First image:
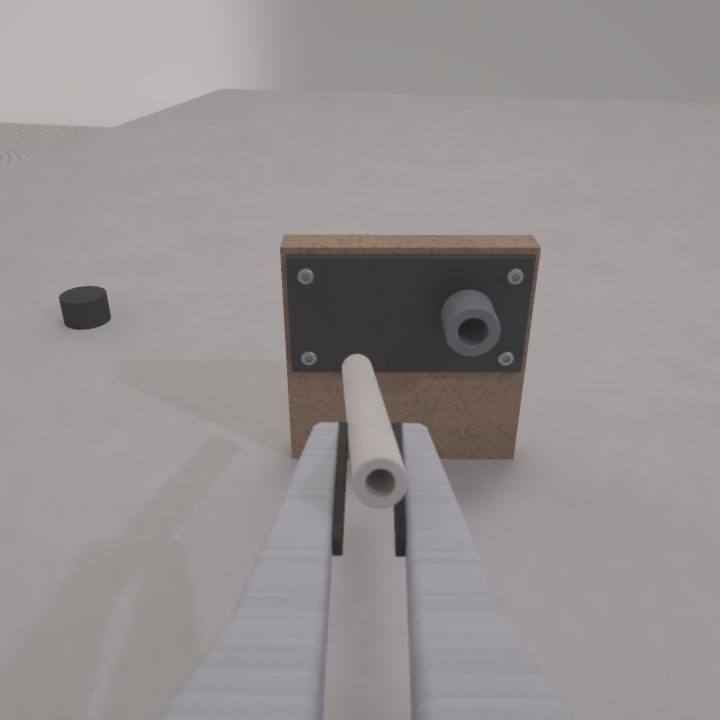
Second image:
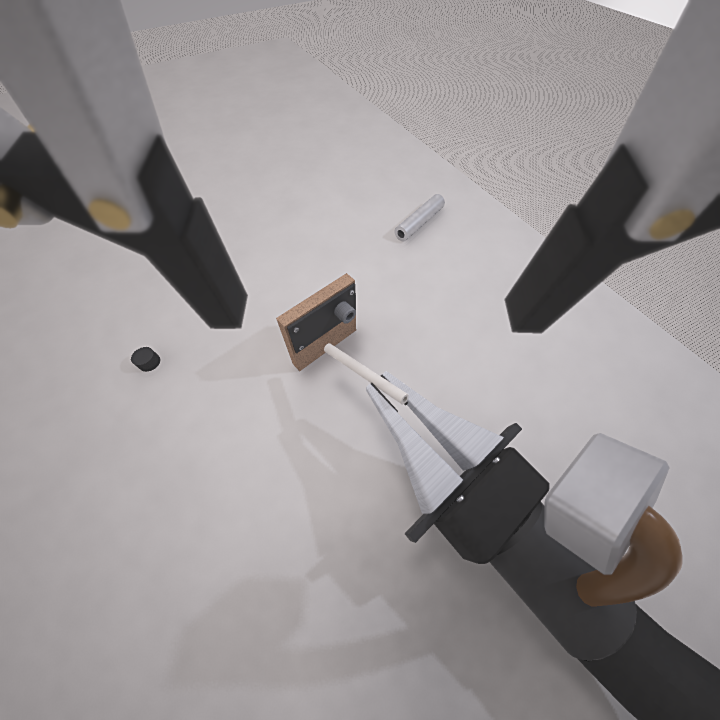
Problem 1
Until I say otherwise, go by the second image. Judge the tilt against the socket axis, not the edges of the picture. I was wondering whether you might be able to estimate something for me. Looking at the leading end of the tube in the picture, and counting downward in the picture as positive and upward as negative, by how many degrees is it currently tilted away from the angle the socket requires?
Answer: +9°
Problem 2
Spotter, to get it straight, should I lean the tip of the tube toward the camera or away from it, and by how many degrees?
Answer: Toward the camera, 16°
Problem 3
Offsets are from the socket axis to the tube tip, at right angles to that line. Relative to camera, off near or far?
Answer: Near
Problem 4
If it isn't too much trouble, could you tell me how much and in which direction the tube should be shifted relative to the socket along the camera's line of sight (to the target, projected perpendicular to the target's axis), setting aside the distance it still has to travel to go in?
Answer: 6 mm away from the camera
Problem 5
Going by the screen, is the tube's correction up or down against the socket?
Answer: The correction is up on the screen.
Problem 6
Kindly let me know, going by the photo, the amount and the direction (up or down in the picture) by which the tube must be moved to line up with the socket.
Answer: Up, 32 mm
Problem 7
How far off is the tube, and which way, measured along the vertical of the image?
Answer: 32 mm toward the bottom
